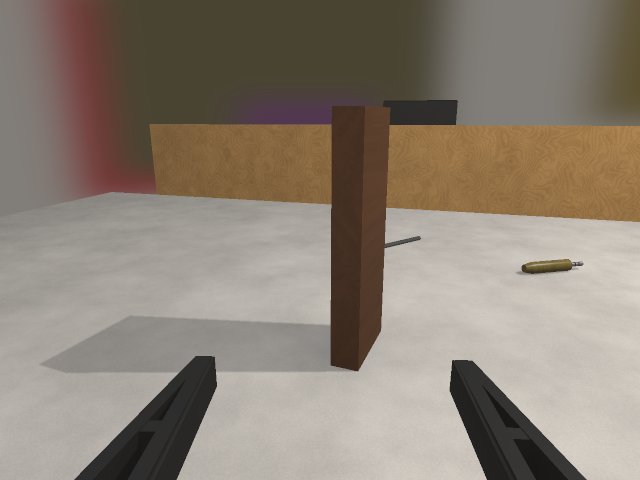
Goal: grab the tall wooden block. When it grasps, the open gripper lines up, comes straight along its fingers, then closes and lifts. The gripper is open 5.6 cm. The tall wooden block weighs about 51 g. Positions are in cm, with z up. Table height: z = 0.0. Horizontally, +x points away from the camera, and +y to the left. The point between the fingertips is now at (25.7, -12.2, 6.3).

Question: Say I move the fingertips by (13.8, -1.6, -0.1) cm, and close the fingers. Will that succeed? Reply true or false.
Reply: true

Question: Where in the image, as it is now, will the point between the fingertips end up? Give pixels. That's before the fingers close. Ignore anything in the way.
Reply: (354, 230)
